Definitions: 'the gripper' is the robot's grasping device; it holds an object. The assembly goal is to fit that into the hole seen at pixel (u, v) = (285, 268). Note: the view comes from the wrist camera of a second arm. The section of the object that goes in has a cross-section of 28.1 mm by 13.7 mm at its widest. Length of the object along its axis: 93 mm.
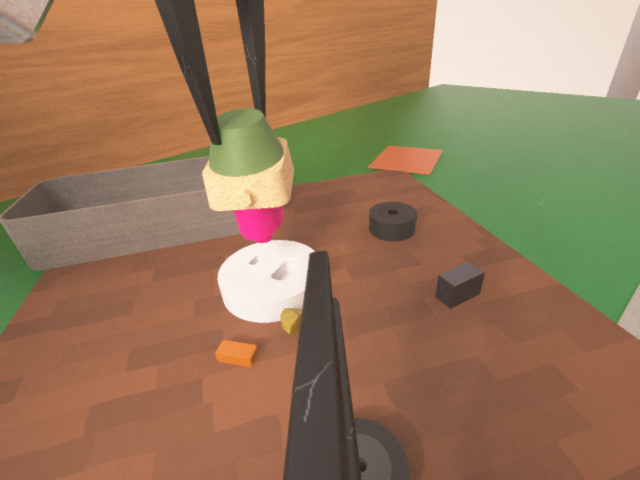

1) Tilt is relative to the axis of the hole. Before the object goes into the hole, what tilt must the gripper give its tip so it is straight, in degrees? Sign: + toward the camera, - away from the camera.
+7°

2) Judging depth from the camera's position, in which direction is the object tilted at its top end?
Toward the camera's position

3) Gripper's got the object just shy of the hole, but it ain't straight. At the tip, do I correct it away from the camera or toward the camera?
Toward

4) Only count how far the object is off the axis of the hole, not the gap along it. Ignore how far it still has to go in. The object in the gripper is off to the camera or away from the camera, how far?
Away from the camera, 11 mm.

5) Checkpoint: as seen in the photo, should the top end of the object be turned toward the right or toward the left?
right

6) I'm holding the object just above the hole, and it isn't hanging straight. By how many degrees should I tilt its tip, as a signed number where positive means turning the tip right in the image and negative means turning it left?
-3°

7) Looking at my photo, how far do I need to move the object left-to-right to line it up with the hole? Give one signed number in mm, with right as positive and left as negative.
+12 mm

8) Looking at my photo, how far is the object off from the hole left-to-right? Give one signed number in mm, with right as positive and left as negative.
-12 mm

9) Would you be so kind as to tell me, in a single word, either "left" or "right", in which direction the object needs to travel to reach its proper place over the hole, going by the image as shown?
right

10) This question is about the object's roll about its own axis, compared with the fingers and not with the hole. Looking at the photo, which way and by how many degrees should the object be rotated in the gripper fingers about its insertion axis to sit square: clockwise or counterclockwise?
clockwise, 26°

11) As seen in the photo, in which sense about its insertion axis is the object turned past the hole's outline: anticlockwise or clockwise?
anticlockwise
